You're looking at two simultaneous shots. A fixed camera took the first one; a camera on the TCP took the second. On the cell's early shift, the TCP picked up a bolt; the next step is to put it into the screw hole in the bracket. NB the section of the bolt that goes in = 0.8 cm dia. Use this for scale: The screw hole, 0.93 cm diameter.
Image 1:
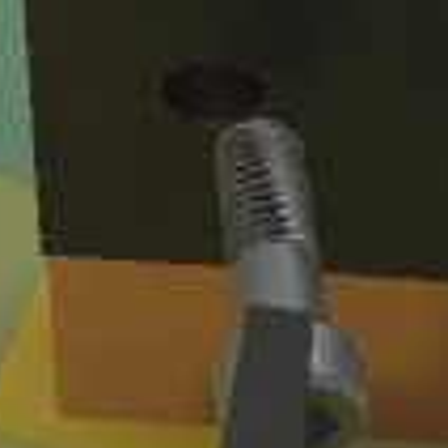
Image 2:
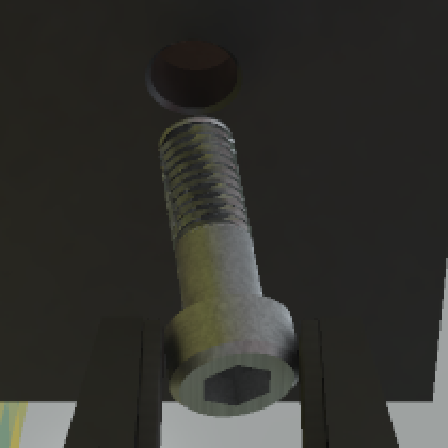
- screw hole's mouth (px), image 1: [213, 97]
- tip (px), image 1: [257, 146]
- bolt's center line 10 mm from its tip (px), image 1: [270, 237]
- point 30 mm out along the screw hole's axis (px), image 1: [189, 406]
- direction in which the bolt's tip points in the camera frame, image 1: [-0.09, -0.63, 0.77]
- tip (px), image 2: [194, 138]
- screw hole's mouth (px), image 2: [193, 78]
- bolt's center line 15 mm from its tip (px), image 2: [215, 256]
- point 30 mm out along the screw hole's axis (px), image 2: [187, 288]
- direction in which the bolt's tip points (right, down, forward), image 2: [-0.15, -0.68, 0.71]
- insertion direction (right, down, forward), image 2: [0.00, -0.56, 0.83]
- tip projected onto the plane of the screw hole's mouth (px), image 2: [195, 108]
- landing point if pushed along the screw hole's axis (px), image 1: [261, 99]
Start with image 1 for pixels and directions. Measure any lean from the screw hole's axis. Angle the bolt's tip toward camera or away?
toward
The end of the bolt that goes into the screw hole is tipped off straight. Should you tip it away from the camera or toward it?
toward
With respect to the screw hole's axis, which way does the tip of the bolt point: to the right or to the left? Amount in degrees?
9.1 degrees left
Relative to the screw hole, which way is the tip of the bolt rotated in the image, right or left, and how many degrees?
Left, 9.1 degrees
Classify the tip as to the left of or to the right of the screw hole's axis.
right
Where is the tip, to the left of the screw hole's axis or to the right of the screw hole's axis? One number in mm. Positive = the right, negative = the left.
4.2
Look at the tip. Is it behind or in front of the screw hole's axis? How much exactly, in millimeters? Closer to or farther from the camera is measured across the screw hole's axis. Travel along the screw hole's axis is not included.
0.3 mm in front
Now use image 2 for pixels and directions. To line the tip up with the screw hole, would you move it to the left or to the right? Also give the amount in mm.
0.3 mm left
